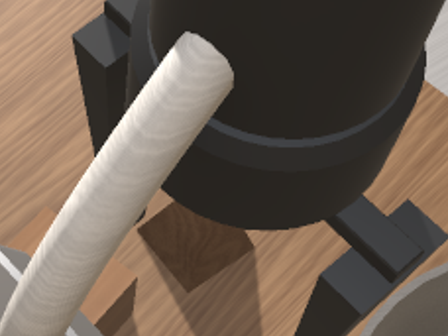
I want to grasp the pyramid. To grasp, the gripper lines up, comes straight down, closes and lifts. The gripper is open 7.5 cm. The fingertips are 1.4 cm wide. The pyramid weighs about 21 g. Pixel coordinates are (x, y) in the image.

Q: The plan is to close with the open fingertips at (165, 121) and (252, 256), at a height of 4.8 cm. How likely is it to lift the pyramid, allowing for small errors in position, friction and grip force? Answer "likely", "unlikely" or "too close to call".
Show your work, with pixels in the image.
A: Way in: clear.
The fingers overlap it by 0.7 cm from their tips.
Width at the pads: 1.1 cm
Once gripped, the pads press on it about 20° from head-on.
Weight: about 21 g
Center of mass: (198, 223), 0.0 cm horizontally from the middle of where it's gripped
The pads can hold that.
Answer: likely
